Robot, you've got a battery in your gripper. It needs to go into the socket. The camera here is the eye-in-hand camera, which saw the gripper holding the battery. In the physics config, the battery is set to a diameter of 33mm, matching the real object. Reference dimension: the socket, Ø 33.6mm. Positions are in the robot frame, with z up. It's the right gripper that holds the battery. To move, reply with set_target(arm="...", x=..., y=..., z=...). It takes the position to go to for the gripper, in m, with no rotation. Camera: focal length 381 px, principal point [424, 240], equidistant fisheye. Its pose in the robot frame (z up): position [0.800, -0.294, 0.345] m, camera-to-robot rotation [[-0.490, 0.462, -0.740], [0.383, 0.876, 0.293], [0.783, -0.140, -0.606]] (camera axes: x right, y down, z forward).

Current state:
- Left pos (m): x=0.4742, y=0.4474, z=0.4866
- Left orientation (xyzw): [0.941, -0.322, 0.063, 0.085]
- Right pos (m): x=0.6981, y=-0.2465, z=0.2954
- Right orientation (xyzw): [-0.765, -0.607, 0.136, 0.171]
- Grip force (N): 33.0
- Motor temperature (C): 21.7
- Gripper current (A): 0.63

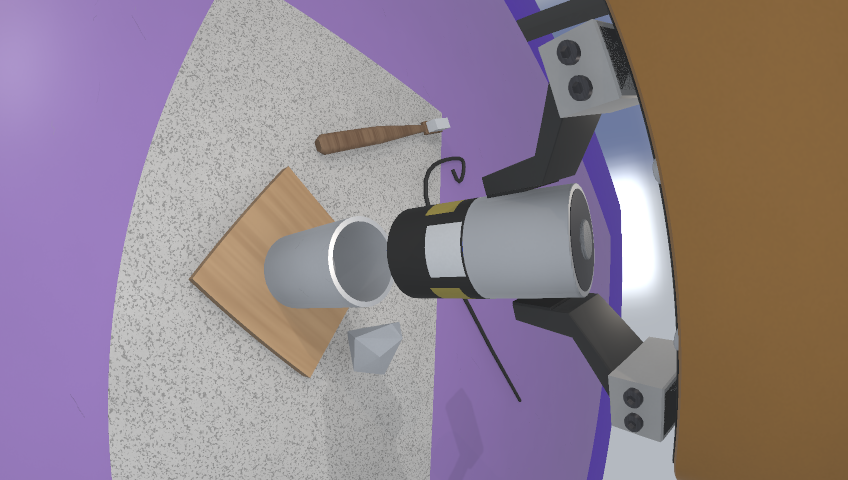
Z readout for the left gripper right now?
0.4866 m
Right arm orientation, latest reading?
[-0.765, -0.607, 0.136, 0.171]
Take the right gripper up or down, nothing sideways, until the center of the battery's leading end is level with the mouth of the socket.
set_target(arm="right", x=0.6981, y=-0.2465, z=0.2678)
